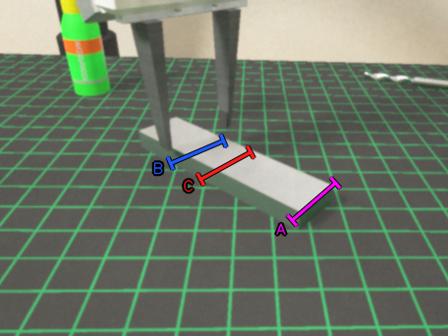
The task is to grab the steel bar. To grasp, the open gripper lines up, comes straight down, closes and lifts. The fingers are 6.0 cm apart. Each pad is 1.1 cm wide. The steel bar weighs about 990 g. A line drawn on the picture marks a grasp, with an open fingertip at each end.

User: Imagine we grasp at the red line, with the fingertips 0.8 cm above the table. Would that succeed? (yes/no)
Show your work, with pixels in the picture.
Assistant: Open fingertips: [200, 179] and [250, 152]
Way in: clear.
The fingers overlap it by 0.9 cm from their tips.
Width at the pads: 4.2 cm
Once gripped, the pads press on it head-on.
Weight: about 990 g
Center of mass: [226, 164], 0.0 cm horizontally from the middle of where it's gripped
The pads can hold that.
Answer: yes
